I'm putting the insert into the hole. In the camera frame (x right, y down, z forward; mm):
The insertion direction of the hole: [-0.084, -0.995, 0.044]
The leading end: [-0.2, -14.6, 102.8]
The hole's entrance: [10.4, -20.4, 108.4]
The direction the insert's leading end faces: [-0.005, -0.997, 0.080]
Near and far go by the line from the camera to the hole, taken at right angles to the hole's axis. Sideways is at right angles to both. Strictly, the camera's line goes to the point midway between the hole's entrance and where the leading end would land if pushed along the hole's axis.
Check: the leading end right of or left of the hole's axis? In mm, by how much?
left, 11 mm
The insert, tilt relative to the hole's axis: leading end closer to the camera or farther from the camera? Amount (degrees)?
farther, 2.4°
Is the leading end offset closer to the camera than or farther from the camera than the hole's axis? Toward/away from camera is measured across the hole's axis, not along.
closer
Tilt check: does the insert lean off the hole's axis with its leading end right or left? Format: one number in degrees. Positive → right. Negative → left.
4.4
